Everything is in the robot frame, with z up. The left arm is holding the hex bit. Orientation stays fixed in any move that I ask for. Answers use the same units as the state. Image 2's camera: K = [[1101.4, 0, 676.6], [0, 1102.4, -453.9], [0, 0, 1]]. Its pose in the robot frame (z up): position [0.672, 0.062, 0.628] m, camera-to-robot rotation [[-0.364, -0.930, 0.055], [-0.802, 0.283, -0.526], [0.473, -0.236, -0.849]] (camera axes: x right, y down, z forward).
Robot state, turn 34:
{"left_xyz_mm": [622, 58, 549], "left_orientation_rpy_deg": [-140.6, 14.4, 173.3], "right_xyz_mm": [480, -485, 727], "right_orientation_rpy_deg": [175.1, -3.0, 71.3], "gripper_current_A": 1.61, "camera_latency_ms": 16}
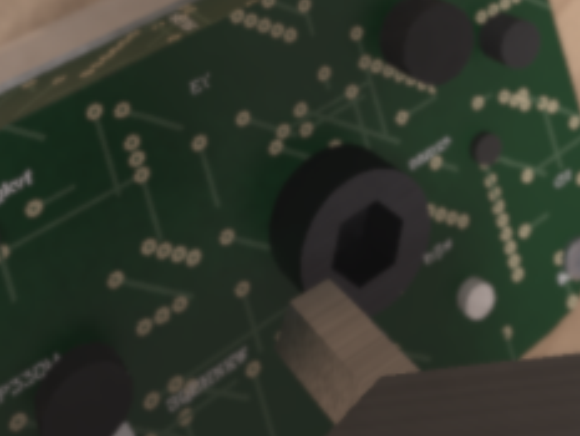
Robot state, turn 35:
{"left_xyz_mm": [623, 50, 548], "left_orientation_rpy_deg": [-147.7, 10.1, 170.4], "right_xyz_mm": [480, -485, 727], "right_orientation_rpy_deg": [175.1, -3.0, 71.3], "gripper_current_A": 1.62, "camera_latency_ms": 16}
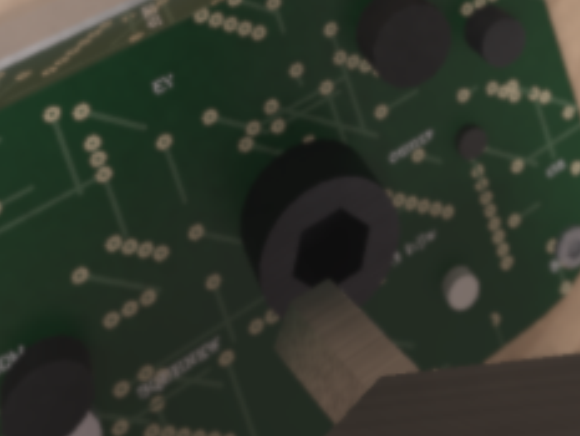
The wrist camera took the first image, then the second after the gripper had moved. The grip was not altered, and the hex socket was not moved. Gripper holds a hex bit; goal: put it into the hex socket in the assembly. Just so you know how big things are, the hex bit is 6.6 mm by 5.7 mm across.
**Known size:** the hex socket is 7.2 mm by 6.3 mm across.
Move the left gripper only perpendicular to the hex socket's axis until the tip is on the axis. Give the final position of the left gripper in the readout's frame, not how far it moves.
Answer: [622, 46, 548]
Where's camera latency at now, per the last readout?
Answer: 16 ms
